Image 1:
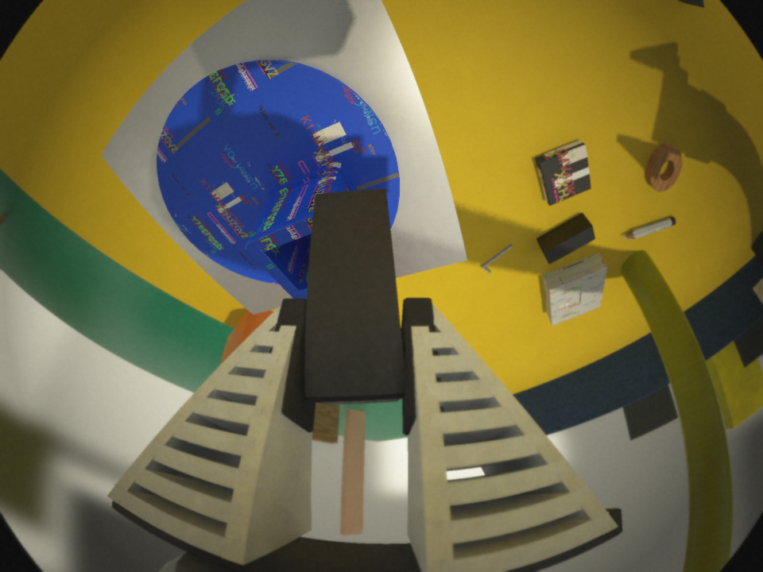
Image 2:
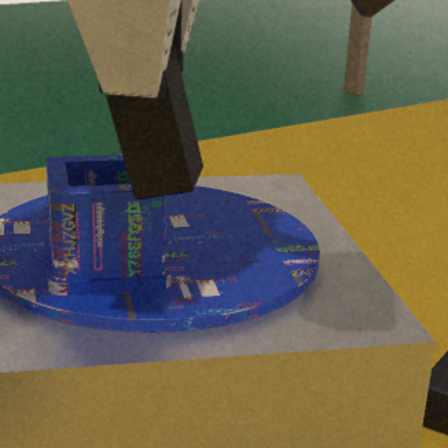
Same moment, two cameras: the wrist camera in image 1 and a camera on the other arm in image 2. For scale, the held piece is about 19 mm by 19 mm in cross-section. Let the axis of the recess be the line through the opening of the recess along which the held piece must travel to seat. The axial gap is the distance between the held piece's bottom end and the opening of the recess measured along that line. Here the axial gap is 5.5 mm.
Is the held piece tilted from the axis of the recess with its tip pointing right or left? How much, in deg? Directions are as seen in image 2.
14.6° right
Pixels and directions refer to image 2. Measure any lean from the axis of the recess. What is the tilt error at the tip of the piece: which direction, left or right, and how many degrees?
Right, 14.6°
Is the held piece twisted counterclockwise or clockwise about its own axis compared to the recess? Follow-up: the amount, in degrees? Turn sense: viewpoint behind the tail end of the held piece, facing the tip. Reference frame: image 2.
20.3° clockwise
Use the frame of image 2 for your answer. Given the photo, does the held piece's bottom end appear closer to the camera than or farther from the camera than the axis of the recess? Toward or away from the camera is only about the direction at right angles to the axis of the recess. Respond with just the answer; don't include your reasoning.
Closer
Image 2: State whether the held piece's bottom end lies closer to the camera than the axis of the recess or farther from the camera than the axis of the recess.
Closer
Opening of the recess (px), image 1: (307, 264)
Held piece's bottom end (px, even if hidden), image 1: (353, 211)
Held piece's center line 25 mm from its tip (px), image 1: (355, 287)
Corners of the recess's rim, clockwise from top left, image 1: (263, 252), (318, 231), (349, 276), (299, 290)
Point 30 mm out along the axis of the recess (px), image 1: (291, 331)
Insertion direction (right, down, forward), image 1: [0.01, -0.77, 0.64]
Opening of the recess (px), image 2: (103, 172)
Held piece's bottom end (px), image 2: (170, 184)
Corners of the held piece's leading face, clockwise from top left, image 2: (150, 178), (201, 170), (191, 192), (139, 199)
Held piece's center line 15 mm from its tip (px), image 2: (158, 140)
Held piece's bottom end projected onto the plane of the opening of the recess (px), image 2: (170, 201)
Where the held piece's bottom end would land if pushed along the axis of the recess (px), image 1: (355, 201)
